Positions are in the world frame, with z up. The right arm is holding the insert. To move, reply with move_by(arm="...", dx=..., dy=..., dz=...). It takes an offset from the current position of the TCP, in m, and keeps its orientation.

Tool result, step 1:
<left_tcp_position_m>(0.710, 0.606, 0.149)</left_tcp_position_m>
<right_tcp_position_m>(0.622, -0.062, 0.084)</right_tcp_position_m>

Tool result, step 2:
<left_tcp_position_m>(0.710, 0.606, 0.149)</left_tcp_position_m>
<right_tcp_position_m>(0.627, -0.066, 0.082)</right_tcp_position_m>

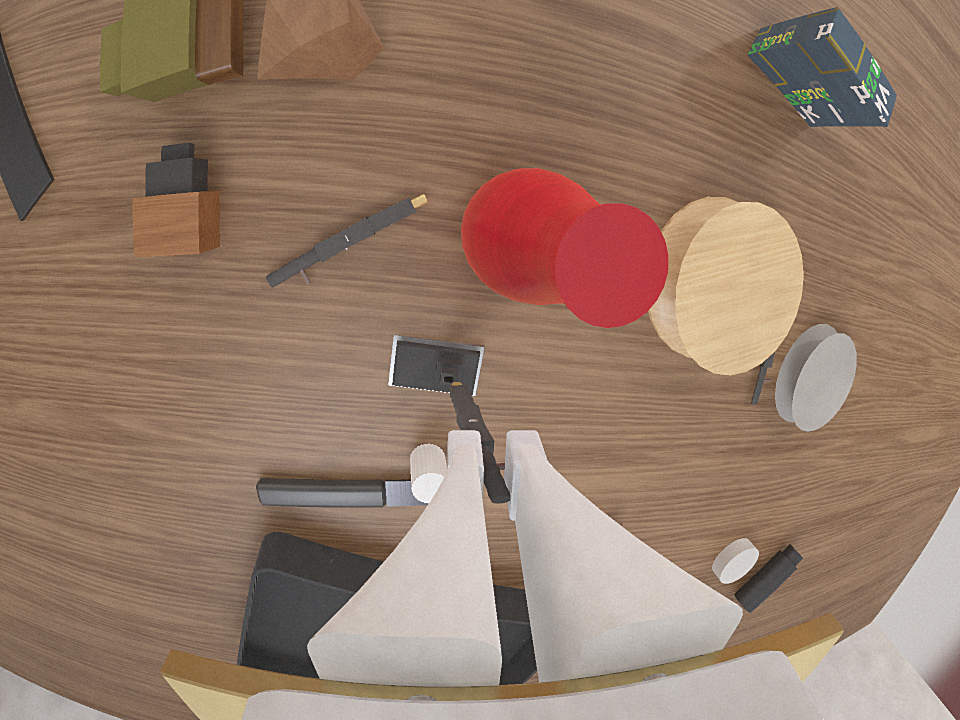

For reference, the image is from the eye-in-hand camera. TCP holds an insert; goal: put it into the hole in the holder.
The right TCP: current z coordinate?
0.082 m
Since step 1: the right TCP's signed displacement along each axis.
(0.005, -0.004, -0.002)
